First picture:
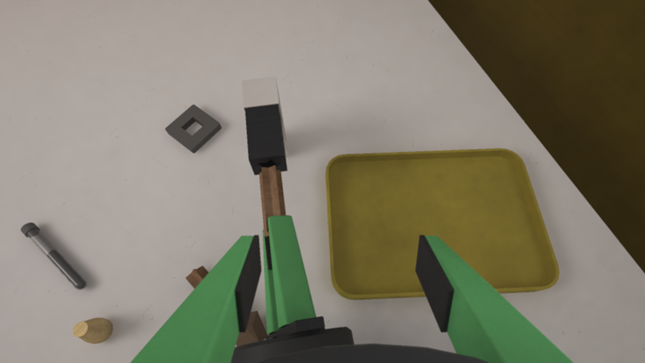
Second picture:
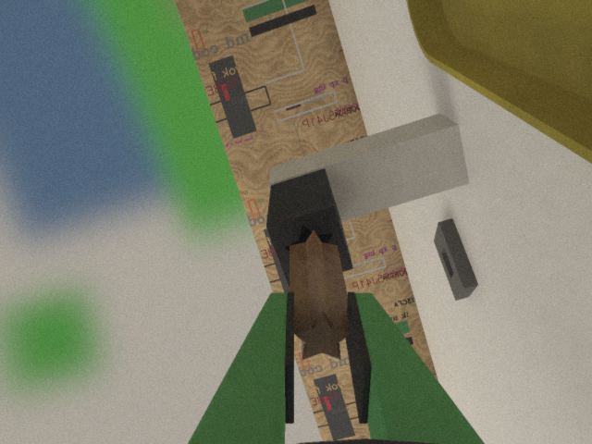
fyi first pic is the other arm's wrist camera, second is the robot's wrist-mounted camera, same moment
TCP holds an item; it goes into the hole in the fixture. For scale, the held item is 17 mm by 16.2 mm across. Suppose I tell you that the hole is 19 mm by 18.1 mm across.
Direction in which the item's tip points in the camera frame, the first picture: [-0.15, -0.89, 0.42]

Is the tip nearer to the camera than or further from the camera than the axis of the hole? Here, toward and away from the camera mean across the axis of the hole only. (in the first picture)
Further

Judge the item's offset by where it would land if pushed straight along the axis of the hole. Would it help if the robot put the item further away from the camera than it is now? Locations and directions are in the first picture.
No
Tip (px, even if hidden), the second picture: [313, 251]
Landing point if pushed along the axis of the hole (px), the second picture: [312, 247]
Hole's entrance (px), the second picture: [310, 248]
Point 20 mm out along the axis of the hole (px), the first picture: [271, 188]
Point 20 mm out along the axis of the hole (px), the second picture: [313, 274]
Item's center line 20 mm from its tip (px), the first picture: [271, 193]

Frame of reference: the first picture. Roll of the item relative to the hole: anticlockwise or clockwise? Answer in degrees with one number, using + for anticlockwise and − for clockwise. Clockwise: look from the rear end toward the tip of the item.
-18

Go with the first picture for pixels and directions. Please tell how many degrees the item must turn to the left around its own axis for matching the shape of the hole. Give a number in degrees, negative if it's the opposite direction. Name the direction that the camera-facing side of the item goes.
+18
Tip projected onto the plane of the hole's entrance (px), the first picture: [269, 166]
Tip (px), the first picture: [269, 169]
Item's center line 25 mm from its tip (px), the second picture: [316, 286]
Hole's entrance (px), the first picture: [268, 165]

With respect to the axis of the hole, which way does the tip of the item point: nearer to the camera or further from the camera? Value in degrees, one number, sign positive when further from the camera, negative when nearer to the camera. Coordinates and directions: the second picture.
0
